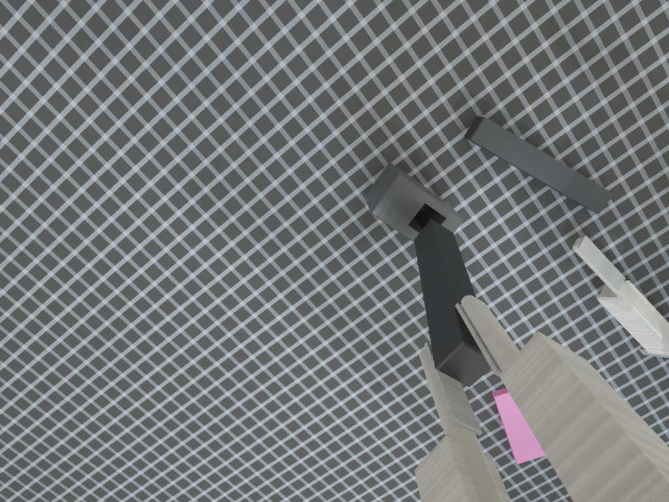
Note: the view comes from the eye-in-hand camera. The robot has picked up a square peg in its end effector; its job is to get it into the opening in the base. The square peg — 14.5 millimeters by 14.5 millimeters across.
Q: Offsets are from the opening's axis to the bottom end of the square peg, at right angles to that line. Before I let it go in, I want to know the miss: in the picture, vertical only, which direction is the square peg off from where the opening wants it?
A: Down

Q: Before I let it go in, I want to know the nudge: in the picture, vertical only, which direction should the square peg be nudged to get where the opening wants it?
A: Up

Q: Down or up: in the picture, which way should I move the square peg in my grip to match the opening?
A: up

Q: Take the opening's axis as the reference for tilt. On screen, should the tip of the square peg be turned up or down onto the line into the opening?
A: down

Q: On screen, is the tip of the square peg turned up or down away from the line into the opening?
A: up

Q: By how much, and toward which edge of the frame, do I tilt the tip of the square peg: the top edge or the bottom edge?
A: 8° toward the bottom edge

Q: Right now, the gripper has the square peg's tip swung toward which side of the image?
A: Right

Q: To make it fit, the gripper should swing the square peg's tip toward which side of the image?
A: Left

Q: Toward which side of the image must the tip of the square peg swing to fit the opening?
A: Left
